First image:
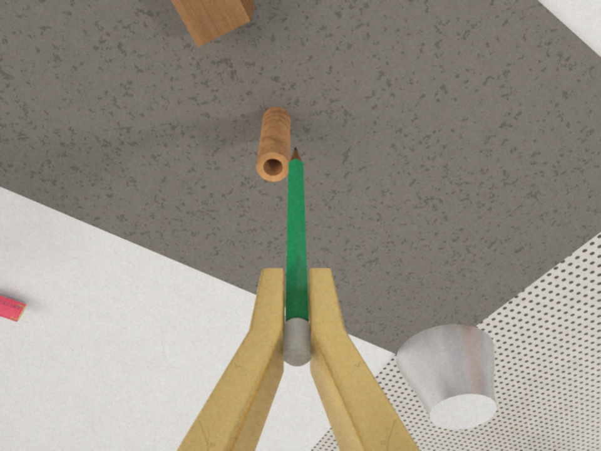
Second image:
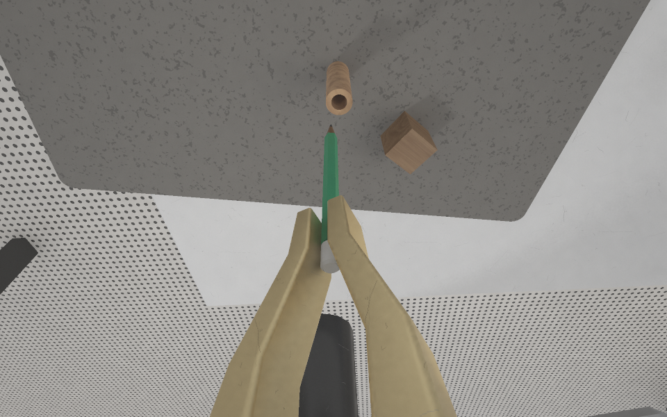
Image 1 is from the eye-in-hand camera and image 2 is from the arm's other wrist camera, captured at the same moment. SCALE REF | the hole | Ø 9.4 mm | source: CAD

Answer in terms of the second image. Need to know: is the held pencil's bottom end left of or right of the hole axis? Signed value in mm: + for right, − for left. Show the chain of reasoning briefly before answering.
Leading end at (330, 124), hole at (339, 102)
Gap along the axis ≈ 0.1 mm
Pushed straight in, it lands at (330, 124)
Its miss has a component of 8.8 px left
Scale that way ≈ 1.66 px/mm
Offset = 8.8 / 1.66 = 5.3 mm
Final answer: -5.3
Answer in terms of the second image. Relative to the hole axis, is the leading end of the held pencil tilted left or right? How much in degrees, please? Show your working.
Leading end at (330, 124)
50 mm back along its center line: (330, 168)
If it were straight, that would be at (330, 168)
The difference has a component of 0.0 px right
At about 2.0 px/mm, that's 0.0 / 2.0 = 0.0 mm
Its rear end leans asin(0.0 / 50) = 0° that way
Final answer: 0°
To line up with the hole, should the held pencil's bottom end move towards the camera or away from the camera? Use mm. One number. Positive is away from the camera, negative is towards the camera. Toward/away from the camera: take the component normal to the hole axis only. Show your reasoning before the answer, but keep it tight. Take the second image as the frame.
The second image: leading end at (330, 124), hole at (339, 102)
The first image: leading end at (295, 147), hole at (273, 167)
Let g be the gap along the axis, d the offset away from the second image's camera, and s the offset to the right in the second image
s ≈ -5.3 mm
In the second image it looks 13.0 mm out along the axis: 0.37 g + 0.93 d + 0.03 s = 13.0
In the first image it looks -9.9 mm out along the axis: 0.5 g - 0.82 d - 0.29 s = -9.9
Solving: g = 0.2 mm, d = 14.1 mm
Final answer: -14.1
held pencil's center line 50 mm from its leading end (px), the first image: (296, 210)
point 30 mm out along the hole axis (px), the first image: (270, 202)
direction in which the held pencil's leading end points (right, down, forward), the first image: [-0.01, -0.61, 0.80]
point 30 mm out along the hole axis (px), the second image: (340, 124)
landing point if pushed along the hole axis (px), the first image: (295, 147)
